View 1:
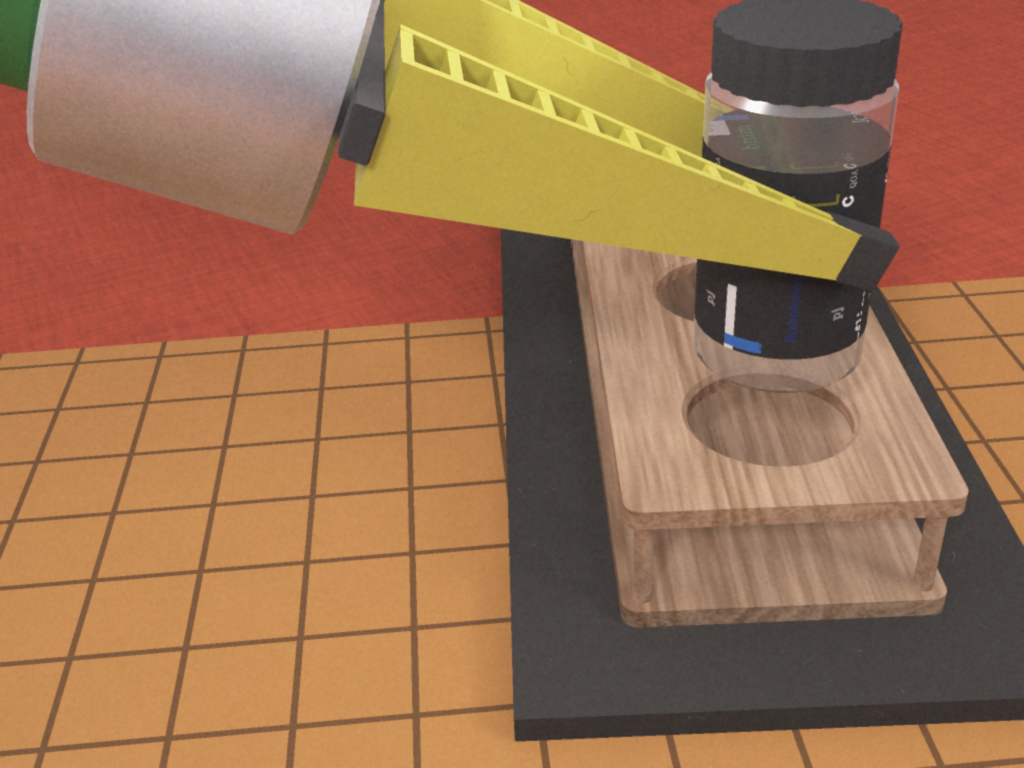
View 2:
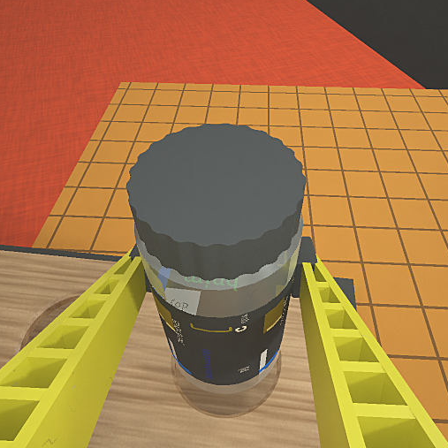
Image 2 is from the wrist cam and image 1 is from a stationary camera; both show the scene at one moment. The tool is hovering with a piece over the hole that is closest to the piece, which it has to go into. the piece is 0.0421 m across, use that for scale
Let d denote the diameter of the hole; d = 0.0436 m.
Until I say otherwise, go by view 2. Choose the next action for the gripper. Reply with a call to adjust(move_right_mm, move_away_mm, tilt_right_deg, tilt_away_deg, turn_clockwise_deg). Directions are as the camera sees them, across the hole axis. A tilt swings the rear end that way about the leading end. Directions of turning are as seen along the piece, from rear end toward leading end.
adjust(-0.4, 0.2, 0, 0, 0)
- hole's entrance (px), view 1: (770, 413)
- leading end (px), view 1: (776, 351)
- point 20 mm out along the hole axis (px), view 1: (776, 348)
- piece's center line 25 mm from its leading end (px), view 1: (784, 264)
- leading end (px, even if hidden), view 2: (226, 336)
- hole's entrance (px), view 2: (226, 356)
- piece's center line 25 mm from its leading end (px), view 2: (224, 304)
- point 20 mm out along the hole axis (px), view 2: (225, 335)
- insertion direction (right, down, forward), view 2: [0.00, 0.70, 0.71]
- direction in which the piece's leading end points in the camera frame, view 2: [0.00, 0.70, 0.71]
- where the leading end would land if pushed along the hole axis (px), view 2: (227, 356)
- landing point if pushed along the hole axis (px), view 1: (770, 414)
